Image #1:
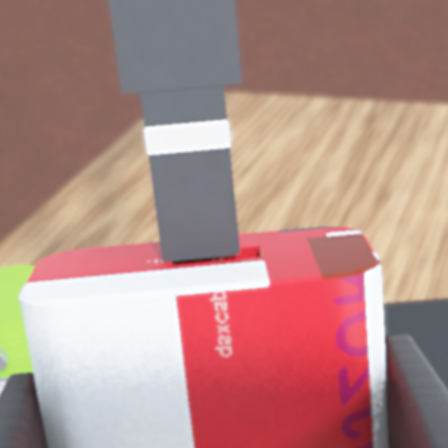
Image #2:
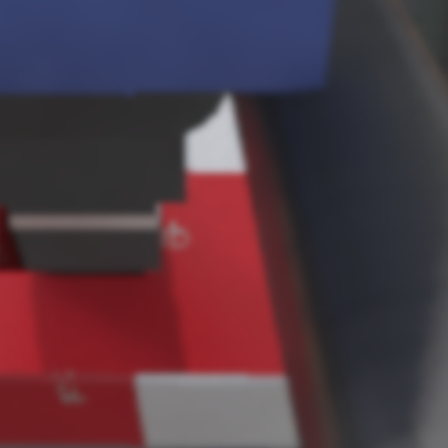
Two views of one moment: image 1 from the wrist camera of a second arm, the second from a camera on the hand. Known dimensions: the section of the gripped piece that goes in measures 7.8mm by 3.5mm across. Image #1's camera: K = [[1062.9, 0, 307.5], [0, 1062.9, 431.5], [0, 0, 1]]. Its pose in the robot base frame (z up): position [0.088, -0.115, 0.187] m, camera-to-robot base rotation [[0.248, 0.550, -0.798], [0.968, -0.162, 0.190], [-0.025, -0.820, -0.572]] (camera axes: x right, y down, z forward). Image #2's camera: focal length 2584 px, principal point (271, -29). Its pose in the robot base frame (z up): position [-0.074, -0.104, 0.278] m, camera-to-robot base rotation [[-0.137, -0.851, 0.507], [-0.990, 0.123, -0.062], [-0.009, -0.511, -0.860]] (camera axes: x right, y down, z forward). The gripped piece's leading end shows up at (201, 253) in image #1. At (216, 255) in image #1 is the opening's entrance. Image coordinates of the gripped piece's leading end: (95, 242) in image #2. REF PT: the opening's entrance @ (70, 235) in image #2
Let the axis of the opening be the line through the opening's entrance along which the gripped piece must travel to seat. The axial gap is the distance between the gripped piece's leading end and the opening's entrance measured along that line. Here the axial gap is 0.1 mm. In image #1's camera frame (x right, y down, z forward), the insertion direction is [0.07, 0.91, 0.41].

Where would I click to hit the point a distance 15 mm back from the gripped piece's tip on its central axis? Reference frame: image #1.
(183, 99)
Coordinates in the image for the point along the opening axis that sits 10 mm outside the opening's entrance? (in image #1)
(205, 153)
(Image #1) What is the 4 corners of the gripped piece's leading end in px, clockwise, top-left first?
(162, 253), (239, 245), (241, 254), (162, 262)
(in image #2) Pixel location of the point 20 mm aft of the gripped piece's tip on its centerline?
(77, 148)
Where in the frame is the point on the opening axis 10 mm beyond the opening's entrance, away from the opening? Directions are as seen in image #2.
(60, 191)
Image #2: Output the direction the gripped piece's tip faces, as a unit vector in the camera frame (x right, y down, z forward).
[-0.02, 0.34, 0.94]
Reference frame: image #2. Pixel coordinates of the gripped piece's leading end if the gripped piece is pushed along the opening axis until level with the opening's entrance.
(95, 243)
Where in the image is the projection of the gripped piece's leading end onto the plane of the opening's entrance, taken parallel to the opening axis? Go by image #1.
(201, 255)
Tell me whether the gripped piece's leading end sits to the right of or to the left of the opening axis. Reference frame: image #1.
Left
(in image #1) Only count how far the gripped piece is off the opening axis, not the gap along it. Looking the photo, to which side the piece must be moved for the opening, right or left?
Right
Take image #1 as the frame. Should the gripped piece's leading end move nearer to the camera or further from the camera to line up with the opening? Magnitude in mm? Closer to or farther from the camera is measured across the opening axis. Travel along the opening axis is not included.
0.5 mm nearer
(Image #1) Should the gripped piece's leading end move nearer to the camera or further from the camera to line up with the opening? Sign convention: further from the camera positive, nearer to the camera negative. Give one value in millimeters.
-0.5
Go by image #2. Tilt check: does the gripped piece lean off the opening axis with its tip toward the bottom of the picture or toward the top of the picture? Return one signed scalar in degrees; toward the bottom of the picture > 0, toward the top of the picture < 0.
0
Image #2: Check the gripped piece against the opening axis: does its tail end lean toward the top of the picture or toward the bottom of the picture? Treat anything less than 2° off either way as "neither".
neither
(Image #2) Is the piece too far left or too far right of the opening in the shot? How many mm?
Right, 1.5 mm
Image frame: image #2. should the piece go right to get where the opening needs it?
no
